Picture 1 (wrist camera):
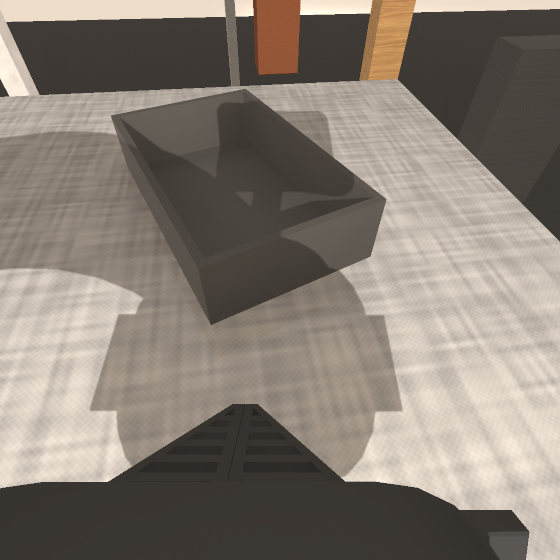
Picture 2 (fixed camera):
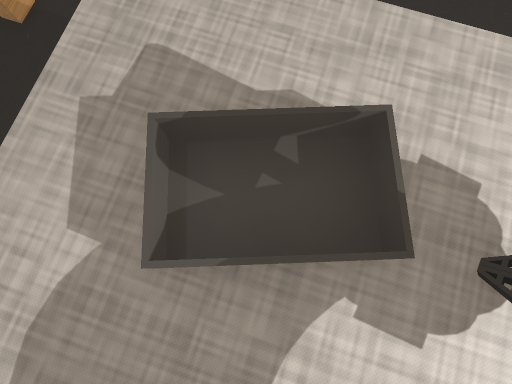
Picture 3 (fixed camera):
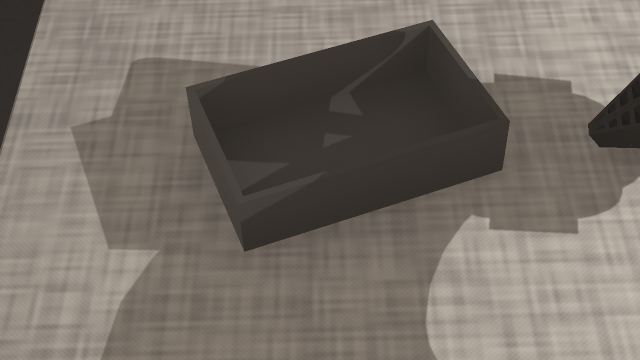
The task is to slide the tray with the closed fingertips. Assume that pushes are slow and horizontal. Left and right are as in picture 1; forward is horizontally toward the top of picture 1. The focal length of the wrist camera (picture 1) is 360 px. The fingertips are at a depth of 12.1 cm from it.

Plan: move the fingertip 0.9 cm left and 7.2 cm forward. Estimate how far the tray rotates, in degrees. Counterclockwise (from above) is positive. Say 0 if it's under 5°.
0

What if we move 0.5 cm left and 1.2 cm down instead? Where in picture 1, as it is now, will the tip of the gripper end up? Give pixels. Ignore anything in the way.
[233, 432]
